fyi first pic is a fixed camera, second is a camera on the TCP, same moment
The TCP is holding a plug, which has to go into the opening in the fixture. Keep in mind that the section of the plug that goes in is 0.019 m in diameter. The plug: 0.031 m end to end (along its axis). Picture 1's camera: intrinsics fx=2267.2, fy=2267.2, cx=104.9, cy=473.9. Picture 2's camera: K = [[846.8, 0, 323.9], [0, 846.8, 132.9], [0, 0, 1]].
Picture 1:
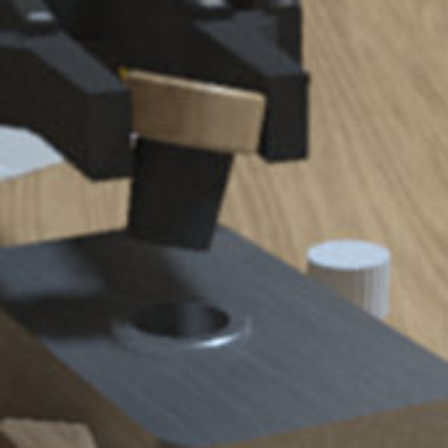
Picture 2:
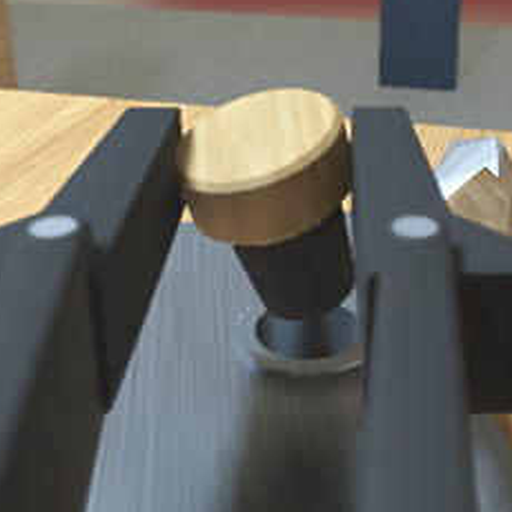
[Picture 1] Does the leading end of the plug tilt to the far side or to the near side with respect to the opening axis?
Near side

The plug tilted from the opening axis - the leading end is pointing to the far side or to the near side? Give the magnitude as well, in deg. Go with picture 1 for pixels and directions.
15 deg to the near side

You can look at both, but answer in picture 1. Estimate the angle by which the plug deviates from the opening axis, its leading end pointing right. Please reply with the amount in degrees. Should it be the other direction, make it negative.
-11

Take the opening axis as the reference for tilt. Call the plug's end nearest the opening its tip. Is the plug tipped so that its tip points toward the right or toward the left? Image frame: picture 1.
Its tip points toward the left.

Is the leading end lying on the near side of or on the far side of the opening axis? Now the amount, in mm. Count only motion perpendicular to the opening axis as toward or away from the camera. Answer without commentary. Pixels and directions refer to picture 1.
7 mm to the far side

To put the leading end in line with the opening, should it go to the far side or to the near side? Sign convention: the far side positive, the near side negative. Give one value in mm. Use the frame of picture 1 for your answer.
-7
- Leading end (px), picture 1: (166, 243)
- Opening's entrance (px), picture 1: (180, 319)
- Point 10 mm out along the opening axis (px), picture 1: (179, 270)
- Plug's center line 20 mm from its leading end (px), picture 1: (186, 139)
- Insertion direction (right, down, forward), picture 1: [0.02, 0.91, 0.42]
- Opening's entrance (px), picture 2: (308, 328)
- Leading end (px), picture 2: (308, 284)
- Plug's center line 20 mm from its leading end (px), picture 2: (274, 189)
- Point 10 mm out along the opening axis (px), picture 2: (307, 279)
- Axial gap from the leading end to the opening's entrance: 13 mm
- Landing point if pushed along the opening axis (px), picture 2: (309, 351)
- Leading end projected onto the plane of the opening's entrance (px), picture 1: (167, 307)
